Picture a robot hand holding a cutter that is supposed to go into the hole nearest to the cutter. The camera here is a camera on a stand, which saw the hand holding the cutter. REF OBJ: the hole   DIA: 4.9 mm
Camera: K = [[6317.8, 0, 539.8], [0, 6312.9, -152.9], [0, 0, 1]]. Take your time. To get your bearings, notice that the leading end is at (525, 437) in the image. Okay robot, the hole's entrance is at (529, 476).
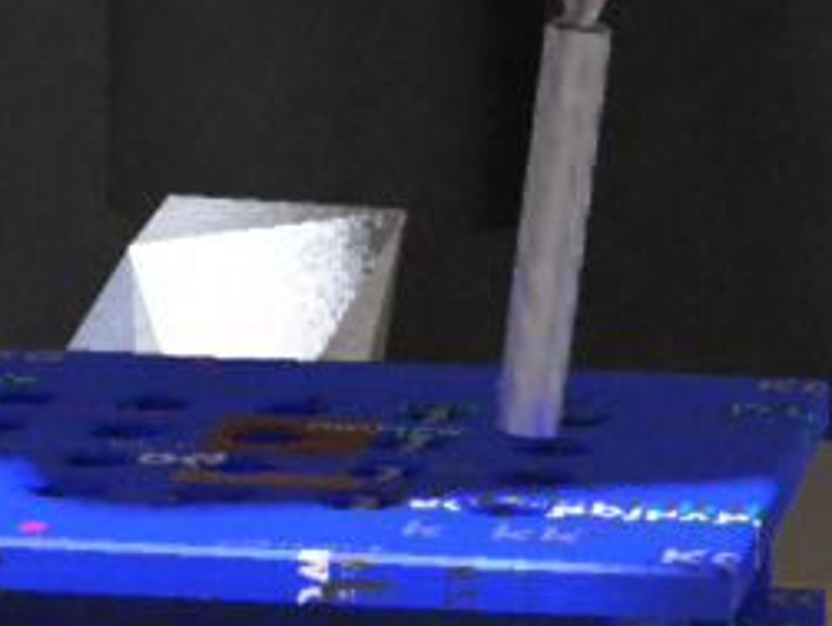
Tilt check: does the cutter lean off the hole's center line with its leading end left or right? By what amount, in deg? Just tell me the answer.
left, 7 degrees

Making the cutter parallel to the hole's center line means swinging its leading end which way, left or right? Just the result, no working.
right

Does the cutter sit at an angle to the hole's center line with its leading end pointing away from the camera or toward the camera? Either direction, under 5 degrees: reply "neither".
neither

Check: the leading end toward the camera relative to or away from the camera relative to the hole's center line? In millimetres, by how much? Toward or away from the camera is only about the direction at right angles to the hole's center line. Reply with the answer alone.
toward, 1.7 mm
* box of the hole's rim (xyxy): [487, 467, 570, 484]
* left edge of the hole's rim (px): (487, 475)
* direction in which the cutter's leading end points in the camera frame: [-0.13, 0.99, 0.07]
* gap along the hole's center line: 2.6 mm
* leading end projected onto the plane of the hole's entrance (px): (524, 482)
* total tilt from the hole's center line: 7 degrees
